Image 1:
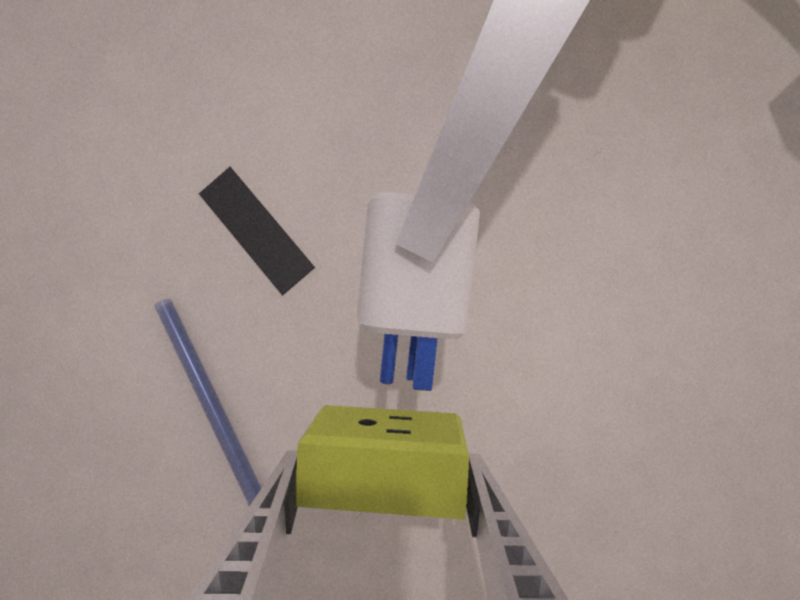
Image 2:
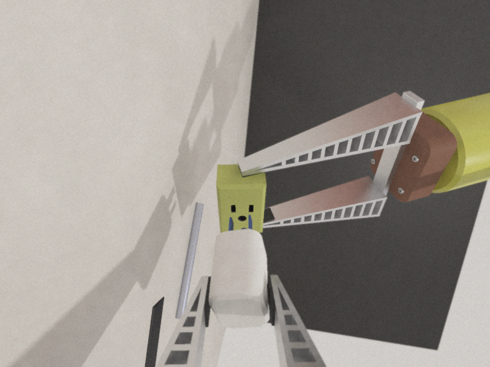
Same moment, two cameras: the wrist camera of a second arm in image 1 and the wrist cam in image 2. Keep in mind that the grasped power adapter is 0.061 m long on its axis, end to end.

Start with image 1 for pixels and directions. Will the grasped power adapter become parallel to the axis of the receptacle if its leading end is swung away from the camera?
Yes
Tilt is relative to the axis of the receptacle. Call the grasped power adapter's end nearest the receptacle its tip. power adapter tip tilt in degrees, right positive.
-3
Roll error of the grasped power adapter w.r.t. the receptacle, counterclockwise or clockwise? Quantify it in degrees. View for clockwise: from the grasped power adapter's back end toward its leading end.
12 degrees counterclockwise
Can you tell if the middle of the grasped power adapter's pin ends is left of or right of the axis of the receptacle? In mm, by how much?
6 mm right
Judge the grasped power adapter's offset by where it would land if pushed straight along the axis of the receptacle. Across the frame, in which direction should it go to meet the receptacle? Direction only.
left
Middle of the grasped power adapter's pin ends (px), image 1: (403, 384)
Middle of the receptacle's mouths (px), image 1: (384, 423)
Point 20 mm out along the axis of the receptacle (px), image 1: (387, 366)
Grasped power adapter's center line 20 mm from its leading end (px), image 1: (409, 325)
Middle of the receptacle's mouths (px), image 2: (242, 213)
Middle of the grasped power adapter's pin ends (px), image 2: (242, 223)
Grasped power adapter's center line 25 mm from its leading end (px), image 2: (241, 254)
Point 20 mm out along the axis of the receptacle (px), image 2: (242, 236)
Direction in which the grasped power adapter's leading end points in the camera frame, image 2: [0.03, -0.65, 0.76]
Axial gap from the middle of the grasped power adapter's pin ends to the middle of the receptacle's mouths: 14 mm
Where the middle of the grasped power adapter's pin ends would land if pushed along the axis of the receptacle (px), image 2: (242, 208)
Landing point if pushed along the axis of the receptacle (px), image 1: (401, 424)
